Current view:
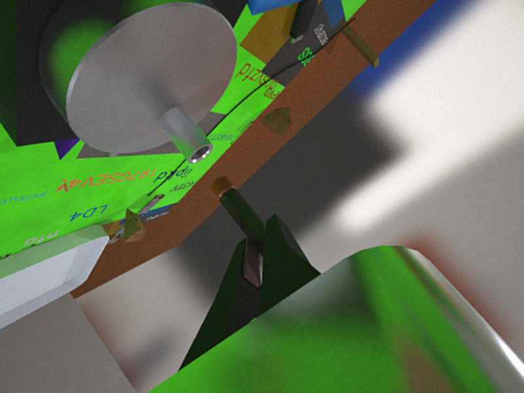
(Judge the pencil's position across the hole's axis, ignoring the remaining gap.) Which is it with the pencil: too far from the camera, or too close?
Too close to the camera, 6.8 mm.
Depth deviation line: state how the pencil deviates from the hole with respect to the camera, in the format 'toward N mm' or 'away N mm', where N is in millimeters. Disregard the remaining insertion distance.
toward 6.8 mm
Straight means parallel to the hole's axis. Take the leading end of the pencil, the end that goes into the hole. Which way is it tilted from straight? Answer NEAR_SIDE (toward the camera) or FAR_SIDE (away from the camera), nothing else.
FAR_SIDE
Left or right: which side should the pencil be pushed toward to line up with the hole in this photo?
right
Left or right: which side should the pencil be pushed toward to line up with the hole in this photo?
right
